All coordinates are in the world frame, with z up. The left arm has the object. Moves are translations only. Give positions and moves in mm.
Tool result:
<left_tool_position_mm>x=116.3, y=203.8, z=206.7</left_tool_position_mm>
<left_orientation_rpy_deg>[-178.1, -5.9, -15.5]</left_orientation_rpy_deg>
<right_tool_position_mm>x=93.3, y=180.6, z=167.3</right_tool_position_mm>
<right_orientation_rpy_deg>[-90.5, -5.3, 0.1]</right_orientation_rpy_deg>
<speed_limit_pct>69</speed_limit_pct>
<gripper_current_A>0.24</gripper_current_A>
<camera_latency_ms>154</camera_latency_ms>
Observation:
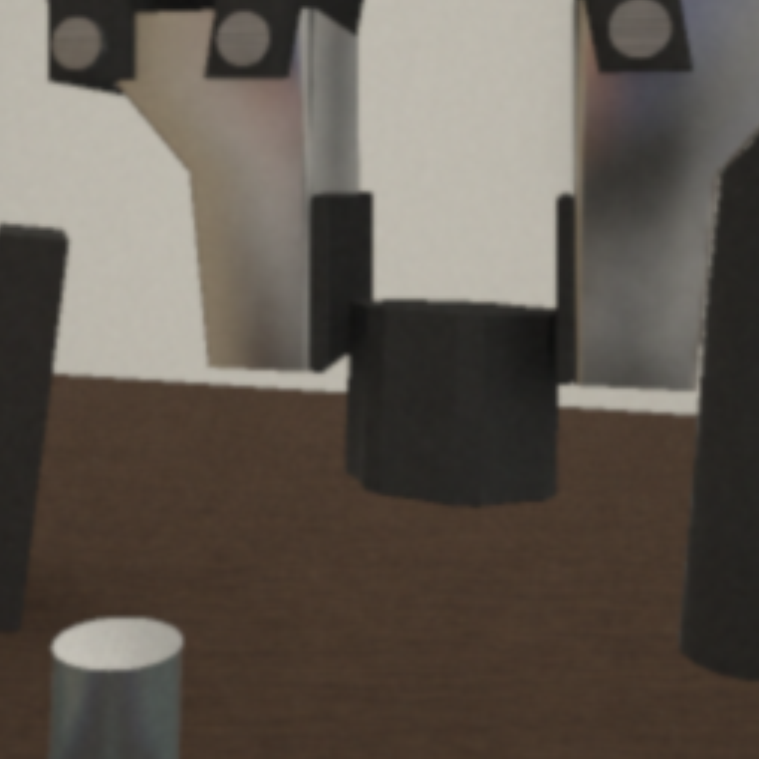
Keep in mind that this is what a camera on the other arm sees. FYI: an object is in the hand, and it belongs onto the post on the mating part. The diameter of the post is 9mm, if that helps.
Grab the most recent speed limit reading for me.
69%
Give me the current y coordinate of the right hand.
180.6 mm
